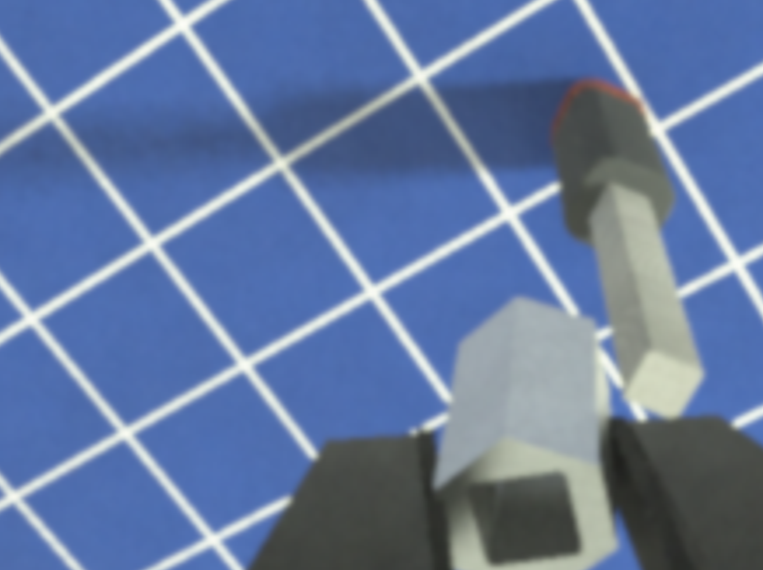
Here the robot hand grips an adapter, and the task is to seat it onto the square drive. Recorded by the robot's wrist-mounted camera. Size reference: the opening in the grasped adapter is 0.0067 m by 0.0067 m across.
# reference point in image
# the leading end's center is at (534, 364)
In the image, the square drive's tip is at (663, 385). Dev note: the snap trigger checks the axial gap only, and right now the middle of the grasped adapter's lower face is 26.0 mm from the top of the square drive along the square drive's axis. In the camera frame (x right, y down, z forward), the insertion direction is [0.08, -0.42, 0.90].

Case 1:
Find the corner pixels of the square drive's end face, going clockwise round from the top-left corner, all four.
(649, 350), (704, 372), (676, 420), (621, 399)
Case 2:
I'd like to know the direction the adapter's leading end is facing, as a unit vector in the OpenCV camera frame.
[0.14, -0.41, 0.90]
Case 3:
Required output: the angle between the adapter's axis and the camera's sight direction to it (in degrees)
27
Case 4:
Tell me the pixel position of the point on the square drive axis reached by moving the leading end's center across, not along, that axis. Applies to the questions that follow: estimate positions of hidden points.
(698, 528)
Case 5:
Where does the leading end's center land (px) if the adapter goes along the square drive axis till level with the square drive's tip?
(526, 245)
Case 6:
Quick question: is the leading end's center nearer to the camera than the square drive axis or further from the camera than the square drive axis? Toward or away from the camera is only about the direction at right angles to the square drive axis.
Nearer
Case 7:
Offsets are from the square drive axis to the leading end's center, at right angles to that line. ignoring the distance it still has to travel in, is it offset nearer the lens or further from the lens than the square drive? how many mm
nearer the lens, 18.4 mm
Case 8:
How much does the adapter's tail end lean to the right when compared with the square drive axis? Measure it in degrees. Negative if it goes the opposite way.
-3
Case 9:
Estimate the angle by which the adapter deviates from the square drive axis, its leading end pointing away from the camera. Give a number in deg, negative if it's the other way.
1
